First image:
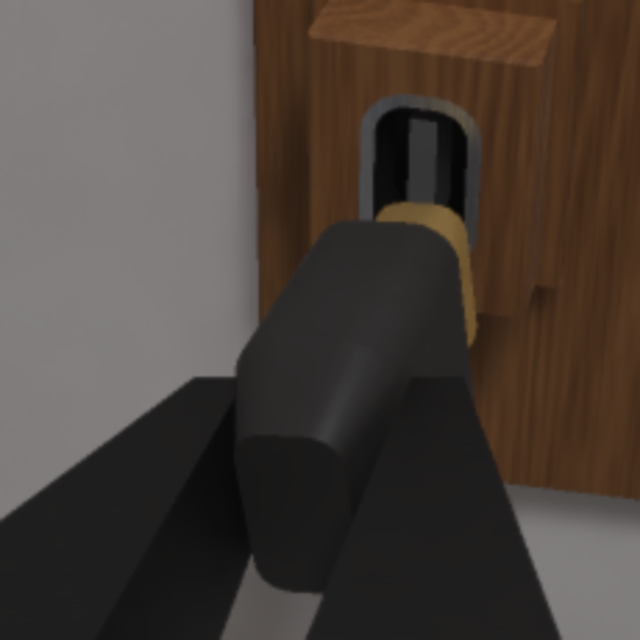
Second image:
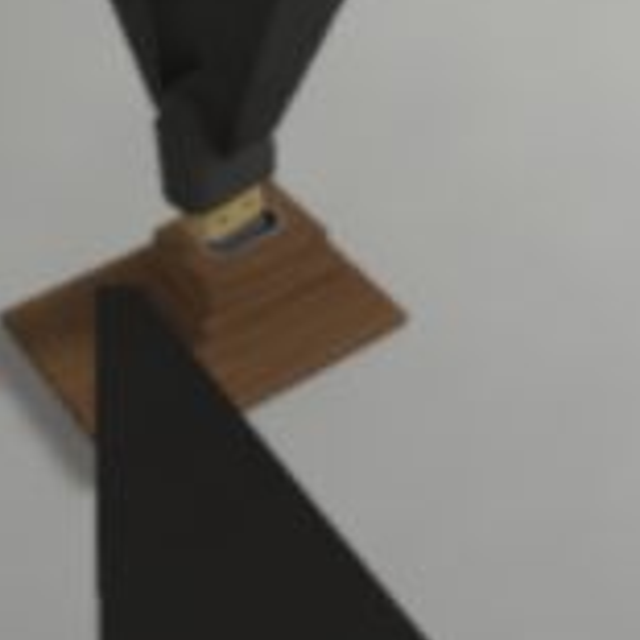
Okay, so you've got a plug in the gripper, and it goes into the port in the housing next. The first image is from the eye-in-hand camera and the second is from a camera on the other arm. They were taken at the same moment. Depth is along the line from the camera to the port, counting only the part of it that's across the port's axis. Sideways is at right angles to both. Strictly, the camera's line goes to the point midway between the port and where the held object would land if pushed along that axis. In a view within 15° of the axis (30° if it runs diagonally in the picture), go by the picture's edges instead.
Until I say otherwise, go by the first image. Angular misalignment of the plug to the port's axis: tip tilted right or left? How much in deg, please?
right, 4°
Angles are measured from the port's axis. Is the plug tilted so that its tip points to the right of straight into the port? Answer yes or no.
yes
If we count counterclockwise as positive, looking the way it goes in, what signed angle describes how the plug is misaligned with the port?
8°
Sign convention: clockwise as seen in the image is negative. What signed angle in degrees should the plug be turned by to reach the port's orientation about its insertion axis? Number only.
-8
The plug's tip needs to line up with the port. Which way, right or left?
left
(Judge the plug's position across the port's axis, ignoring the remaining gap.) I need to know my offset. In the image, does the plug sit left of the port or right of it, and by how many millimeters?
Right of it, 3.7 mm
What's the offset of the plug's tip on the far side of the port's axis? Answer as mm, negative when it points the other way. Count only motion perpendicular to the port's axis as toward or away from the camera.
3.9
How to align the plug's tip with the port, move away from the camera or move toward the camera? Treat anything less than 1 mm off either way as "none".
toward
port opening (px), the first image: (419, 183)
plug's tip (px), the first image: (427, 276)
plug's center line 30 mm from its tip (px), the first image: (298, 515)
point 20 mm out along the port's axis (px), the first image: (359, 316)
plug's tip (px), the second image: (223, 218)
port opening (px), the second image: (239, 227)
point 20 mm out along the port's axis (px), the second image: (236, 144)
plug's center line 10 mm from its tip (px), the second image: (219, 174)
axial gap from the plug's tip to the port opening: 6.8 mm
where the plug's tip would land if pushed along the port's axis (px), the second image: (224, 245)
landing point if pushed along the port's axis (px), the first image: (445, 233)
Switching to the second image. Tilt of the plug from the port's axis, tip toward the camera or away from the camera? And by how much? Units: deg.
toward, 3°
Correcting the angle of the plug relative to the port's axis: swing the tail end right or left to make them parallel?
right
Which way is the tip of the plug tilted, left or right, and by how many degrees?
Right, 2 degrees
